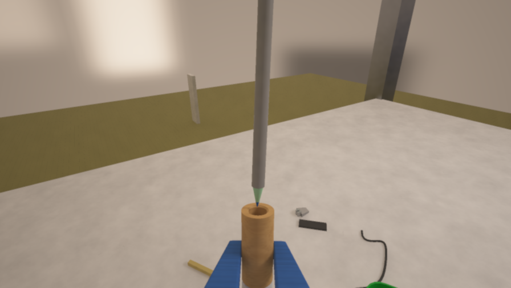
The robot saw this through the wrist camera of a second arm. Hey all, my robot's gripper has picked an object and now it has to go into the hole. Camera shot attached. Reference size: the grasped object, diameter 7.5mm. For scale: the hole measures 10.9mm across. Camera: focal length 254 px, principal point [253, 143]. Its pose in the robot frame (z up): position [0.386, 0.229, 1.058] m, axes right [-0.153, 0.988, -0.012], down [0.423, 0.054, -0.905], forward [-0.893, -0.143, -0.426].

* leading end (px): [257, 206]
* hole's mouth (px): [257, 210]
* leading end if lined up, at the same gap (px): [257, 208]
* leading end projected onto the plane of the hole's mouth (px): [257, 208]
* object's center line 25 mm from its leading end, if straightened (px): [257, 165]

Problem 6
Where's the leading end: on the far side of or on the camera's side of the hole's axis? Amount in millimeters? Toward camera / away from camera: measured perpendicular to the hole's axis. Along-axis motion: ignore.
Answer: 2.0 mm to the far side

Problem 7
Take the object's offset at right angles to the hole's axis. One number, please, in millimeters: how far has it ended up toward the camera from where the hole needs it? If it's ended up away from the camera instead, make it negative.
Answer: -2.0 mm

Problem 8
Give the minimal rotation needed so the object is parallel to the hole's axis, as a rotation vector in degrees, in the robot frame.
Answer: [2, -2, 0]

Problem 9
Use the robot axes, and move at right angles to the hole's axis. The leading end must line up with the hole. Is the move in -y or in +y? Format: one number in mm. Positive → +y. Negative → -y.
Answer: 0.6

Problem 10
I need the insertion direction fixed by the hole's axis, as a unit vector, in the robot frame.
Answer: [0.21, 0.02, -0.98]

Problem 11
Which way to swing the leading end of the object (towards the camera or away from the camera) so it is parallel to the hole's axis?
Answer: towards

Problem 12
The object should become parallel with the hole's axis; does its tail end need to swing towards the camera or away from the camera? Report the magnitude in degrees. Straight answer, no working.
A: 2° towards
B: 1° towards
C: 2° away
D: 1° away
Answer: C

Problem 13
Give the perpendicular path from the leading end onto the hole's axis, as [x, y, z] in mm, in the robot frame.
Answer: [1.9, 0.6, 0.4]

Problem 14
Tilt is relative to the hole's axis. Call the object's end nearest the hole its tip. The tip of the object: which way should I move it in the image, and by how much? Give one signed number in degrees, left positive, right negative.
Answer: -2°

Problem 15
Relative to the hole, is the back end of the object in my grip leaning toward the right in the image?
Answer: Yes
